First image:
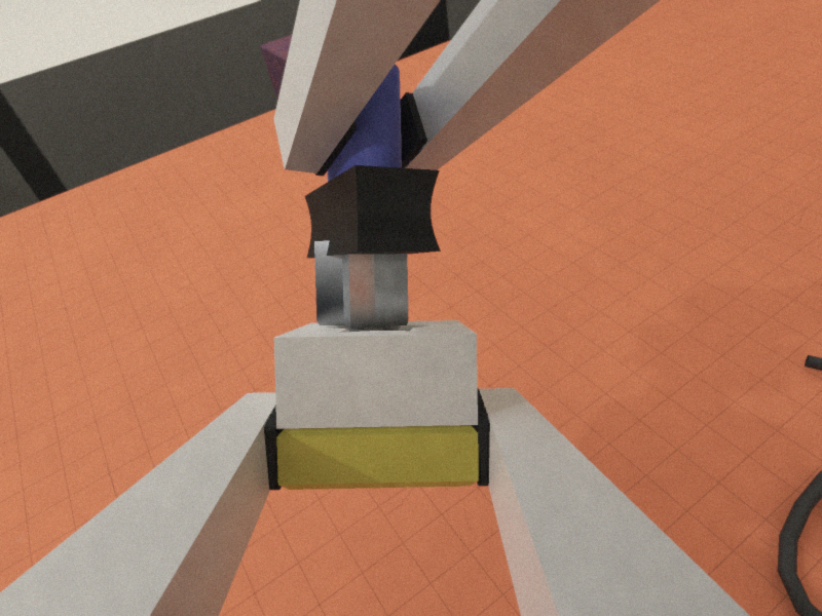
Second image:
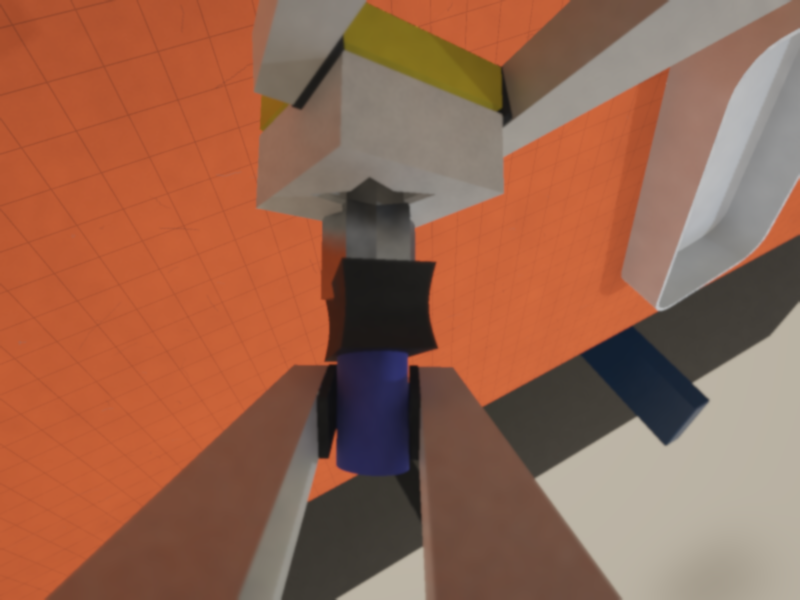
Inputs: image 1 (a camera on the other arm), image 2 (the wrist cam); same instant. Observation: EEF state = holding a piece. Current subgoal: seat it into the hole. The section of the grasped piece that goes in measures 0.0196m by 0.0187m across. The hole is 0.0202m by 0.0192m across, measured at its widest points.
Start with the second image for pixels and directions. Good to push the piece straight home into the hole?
No. Roll the piece 23 deg clockwise, as seen from its rear end. Shift the piece 6.9 mm toward the camera. Then guide it straight in.
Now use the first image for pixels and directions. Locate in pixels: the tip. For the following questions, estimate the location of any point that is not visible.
[366, 323]
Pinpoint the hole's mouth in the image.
[380, 327]
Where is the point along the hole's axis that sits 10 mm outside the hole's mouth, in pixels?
[379, 277]
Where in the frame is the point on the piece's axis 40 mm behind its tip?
[361, 129]
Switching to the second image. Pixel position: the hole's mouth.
[374, 201]
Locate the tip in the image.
[371, 214]
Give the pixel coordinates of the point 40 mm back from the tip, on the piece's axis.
[371, 415]
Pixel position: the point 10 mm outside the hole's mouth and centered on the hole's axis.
[373, 252]
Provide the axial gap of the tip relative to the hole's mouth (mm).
0.3 mm
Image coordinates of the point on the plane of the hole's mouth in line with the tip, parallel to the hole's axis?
[371, 212]
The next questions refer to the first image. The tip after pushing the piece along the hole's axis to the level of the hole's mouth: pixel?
[366, 325]
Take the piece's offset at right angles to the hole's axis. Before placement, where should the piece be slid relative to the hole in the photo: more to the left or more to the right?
It should be slid more to the right.
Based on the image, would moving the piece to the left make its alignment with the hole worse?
Yes
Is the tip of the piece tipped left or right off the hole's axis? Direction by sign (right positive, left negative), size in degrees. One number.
0
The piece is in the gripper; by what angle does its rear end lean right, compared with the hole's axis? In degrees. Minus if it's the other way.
0
